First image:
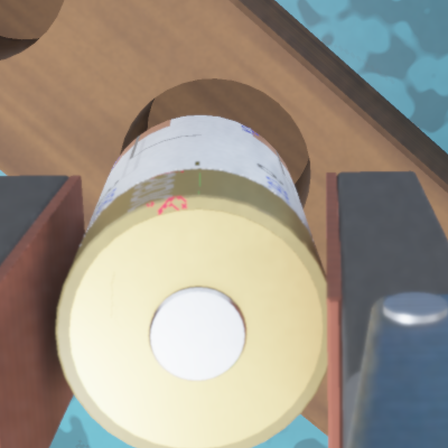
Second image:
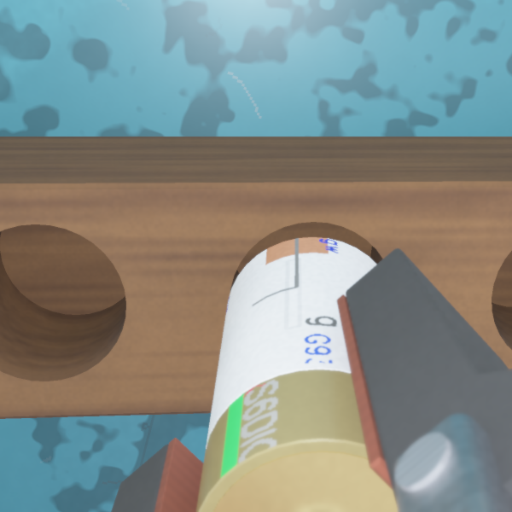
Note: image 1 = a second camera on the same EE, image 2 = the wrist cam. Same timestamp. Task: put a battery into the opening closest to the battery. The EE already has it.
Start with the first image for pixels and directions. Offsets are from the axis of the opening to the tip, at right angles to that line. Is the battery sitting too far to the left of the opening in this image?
Yes

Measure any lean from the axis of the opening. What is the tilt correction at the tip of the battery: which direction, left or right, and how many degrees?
Right, 5.6°

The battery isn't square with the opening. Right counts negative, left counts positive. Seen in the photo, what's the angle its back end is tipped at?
-5.6°

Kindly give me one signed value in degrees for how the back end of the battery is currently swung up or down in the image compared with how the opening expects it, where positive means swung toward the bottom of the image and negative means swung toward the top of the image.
-2.1°

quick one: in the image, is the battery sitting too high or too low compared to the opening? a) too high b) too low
b
